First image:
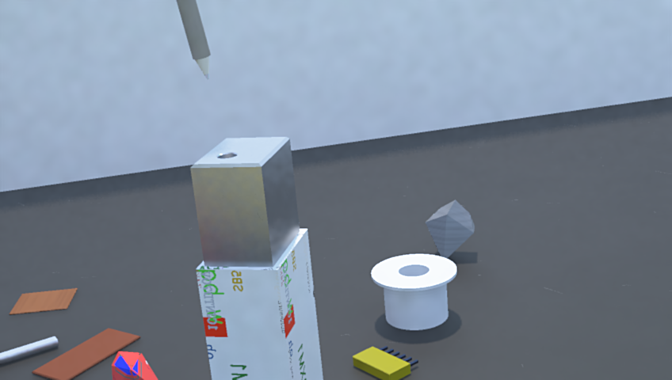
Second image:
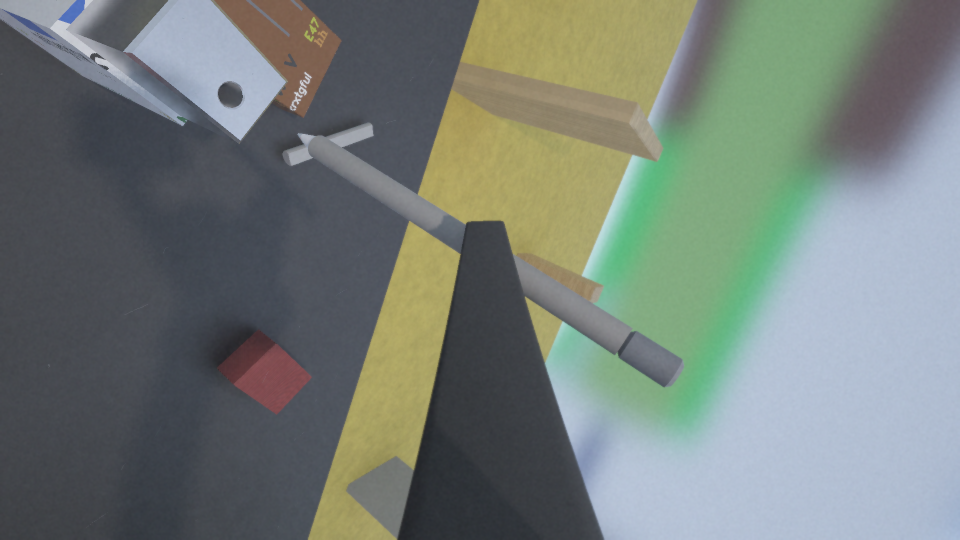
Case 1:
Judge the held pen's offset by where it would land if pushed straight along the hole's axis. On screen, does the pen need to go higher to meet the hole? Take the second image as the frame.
Yes
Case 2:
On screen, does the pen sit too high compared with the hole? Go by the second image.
No
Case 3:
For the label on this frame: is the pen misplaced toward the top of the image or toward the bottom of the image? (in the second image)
Bottom
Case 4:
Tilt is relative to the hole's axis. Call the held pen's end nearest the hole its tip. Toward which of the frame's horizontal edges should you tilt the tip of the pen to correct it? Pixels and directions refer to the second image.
Toward the bottom edge
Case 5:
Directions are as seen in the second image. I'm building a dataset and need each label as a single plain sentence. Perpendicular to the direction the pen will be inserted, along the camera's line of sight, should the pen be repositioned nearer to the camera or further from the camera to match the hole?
It should be repositioned nearer to the camera.
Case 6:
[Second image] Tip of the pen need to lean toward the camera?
No
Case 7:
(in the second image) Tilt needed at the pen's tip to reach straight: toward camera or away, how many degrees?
Away, 5°
